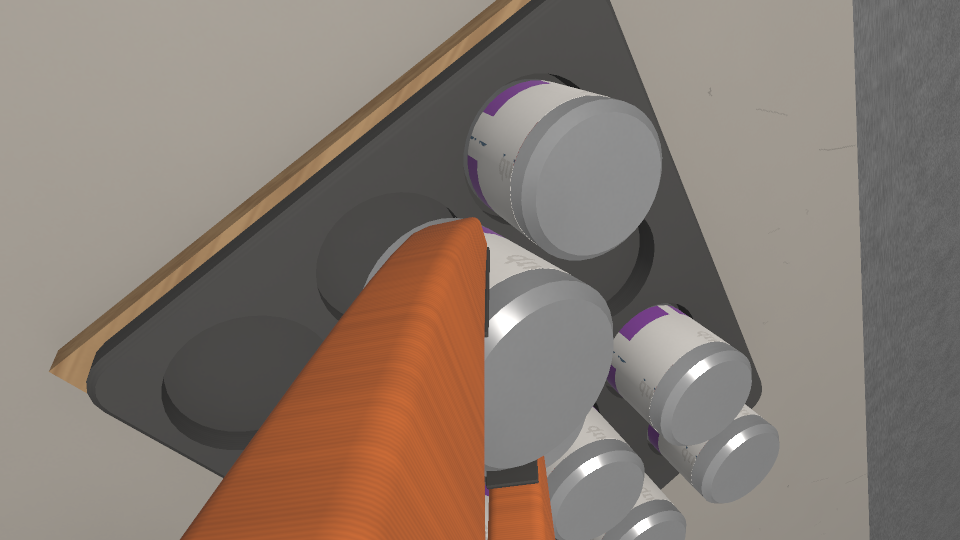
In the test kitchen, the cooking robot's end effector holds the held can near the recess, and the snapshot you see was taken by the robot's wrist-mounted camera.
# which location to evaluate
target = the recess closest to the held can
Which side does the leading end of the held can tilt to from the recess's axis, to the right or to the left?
Left

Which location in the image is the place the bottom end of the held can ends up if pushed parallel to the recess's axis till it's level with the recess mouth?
[402, 250]

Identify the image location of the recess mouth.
[397, 267]

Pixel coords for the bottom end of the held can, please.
[433, 295]

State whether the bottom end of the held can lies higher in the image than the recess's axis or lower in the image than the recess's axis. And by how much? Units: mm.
Higher, 4.0 mm

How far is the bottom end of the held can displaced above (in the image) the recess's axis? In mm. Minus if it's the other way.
4.0

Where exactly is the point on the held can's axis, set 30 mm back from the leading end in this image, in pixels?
[530, 374]

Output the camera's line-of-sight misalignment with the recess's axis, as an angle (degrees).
30°

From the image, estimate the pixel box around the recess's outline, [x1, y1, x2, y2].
[316, 192, 469, 335]

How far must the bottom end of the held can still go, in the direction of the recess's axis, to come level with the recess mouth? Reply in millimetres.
22.2 mm

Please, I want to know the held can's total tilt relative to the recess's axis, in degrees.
11°
